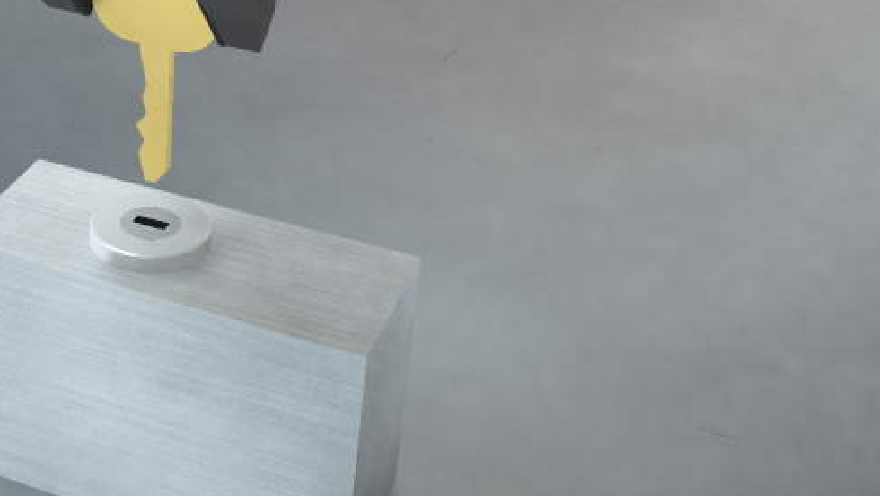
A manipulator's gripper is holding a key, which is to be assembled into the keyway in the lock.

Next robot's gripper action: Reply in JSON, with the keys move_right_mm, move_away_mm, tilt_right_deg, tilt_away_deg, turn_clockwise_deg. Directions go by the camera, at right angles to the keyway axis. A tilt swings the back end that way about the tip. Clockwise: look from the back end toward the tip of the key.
{"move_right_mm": 0.0, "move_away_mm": 0.0, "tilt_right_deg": 0, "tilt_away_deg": 0, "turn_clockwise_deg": 0}
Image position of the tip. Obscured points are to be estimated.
(152, 178)
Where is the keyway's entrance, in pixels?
(150, 222)
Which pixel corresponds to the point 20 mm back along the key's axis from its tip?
(155, 92)
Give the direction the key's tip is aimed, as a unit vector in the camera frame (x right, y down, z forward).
[-0.03, 0.91, 0.41]
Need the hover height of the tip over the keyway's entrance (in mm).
11
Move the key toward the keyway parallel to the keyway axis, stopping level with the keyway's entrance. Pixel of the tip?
(150, 222)
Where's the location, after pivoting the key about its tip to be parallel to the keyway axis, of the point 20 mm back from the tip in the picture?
(155, 92)
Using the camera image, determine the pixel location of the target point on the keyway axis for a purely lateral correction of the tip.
(152, 178)
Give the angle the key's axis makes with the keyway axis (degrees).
0
